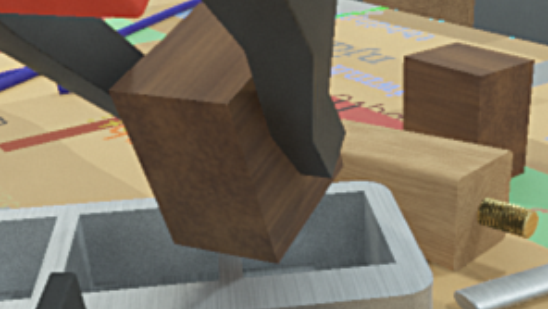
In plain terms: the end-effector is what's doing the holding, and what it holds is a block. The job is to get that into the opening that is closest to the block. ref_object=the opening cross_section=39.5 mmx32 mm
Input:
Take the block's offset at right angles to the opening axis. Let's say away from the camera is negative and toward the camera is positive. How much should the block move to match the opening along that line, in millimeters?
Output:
+3.6 mm
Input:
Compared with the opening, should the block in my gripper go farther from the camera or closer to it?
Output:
It should go closer to the camera.
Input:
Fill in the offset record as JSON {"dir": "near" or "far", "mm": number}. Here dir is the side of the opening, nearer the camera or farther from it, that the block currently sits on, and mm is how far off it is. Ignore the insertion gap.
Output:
{"dir": "far", "mm": 3.6}
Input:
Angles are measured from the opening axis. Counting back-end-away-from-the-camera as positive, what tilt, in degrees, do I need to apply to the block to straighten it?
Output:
14 degrees
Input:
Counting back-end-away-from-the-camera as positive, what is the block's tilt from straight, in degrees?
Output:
-14 degrees
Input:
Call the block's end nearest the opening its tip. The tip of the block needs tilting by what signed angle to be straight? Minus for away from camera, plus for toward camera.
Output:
+14°
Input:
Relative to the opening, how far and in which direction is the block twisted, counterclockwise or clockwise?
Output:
It's twisted 35° clockwise.
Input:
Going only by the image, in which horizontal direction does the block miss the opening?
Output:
Leftward
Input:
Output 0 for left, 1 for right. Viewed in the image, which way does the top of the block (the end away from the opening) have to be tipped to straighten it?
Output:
1
